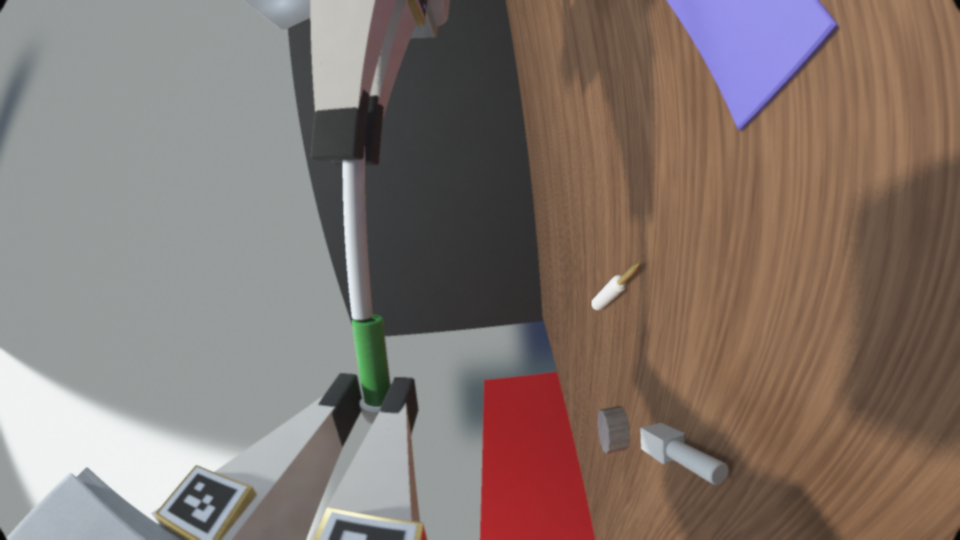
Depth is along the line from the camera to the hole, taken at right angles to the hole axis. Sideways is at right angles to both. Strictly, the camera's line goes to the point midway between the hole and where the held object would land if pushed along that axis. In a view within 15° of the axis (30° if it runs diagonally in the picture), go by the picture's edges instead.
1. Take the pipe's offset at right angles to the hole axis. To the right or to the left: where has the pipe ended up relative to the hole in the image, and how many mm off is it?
To the left, 1.3 mm
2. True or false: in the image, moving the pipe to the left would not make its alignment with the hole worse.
False
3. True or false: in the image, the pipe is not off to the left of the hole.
False
